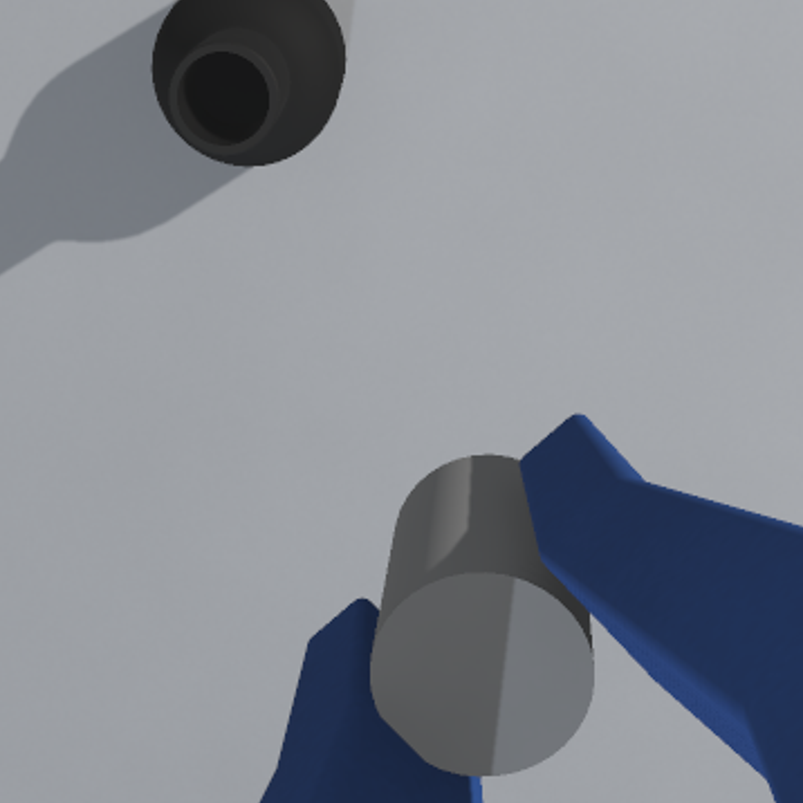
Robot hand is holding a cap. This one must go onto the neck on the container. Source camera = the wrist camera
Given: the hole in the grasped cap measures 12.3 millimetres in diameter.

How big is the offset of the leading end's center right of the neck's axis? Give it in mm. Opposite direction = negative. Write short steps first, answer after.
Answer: Leading end at [488, 542], neck at [223, 99]
Gap along the axis ≈ 35.0 mm
Pushed straight on, it lands at [472, 427]
Its miss has a component of 246.4 px right
Scale that way ≈ 9.88 px/mm
Offset = 246.4 / 9.88 = 24.9 mm
Answer: 24.9

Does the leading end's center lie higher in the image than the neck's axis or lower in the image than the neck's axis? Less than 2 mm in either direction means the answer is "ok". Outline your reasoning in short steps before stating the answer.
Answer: Leading end at [488, 542], neck at [223, 99]
Gap along the axis ≈ 35.0 mm
Pushed straight on, it lands at [472, 427]
Its miss has a component of 328.7 px down in the image
Scale that way ≈ 9.77 px/mm
Offset = 328.7 / 9.77 = 33.6 mm
Answer: lower

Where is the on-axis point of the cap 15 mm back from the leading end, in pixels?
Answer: [484, 612]

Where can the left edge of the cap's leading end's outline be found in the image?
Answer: [394, 540]

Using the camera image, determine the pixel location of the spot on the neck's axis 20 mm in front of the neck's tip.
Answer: [202, 123]

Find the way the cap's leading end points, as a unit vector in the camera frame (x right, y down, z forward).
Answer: [0.06, -0.34, 0.94]

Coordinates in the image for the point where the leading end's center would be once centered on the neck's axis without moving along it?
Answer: [182, 146]

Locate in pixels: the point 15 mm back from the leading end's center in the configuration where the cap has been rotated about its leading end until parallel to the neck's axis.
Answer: [497, 608]

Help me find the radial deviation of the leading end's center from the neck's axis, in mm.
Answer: 41.9
